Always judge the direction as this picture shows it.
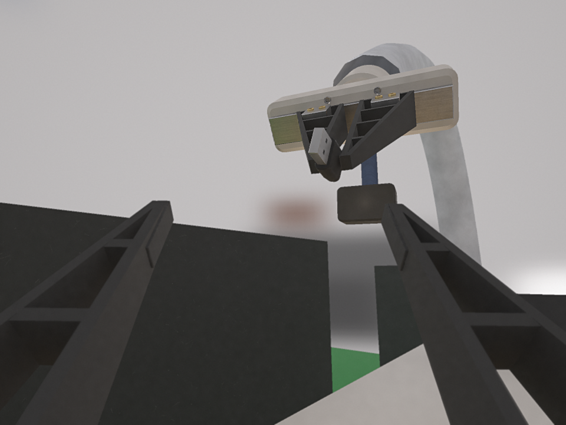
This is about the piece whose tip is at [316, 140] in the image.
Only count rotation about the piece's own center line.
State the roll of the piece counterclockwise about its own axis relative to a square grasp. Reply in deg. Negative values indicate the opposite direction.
-12.1
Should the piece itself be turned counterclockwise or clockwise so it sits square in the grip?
counterclockwise
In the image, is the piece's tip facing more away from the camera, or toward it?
toward
